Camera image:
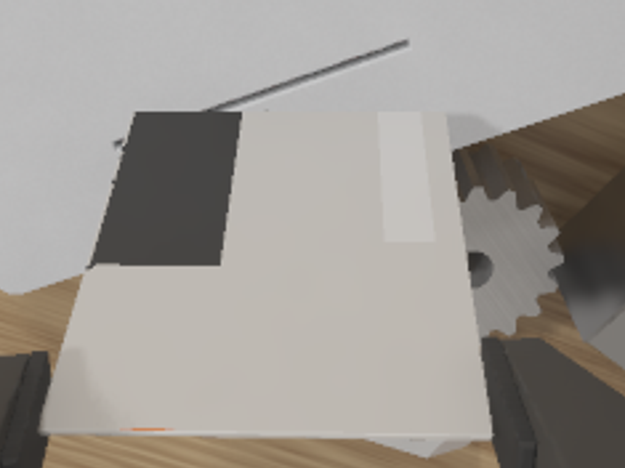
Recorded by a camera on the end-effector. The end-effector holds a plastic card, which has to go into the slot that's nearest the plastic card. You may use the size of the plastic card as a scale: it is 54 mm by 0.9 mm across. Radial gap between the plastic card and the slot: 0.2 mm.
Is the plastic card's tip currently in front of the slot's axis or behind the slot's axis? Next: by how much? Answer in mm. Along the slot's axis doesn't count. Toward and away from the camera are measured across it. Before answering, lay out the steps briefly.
Tip at (288, 113), slot at (259, 96)
Gap along the axis ≈ 3.8 mm
Pushed straight in, it lands at (286, 104)
Its miss has a component of 11.7 px away from the viewer
Scale that way ≈ 5.37 px/mm
Offset = 11.7 / 5.37 = 2.2 mm
Answer: behind, 2.2 mm
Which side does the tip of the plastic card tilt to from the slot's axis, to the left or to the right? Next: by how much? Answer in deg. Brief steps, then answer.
Tip at (288, 113)
50 mm back along its center line: (275, 270)
If it were straight, that would be at (310, 259)
The difference has a component of 35.9 px to the left
At about 7.1 px/mm, that's 35.9 / 7.1 = 5.1 mm
Its back end leans asin(5.1 / 50) = 6° that way, so its tip points to the right
Answer: right, 6°
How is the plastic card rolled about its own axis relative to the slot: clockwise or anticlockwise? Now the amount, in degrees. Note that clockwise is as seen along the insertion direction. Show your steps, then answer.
Across its tip, its midline runs from (141, 113) to (436, 113)
Matched to the slot, that would run from (151, 153) to (432, 70)
So it's rolled about 18° clockwise
Answer: clockwise, 18°
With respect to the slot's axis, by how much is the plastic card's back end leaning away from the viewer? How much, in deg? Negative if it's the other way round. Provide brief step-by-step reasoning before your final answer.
If it were straight, the plastic card would be seen about 24° from end-on
It's seen about 26° from end-on
Its back end leans 26 - 24 = 2° away from the viewer, so its tip points toward the viewer
Answer: 2
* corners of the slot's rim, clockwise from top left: (119, 141), (402, 42), (404, 49), (122, 147)
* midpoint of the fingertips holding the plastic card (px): (266, 373)
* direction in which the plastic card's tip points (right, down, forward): [0.04, -0.61, 0.79]
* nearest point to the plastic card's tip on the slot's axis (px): (260, 105)
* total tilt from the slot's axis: 6°
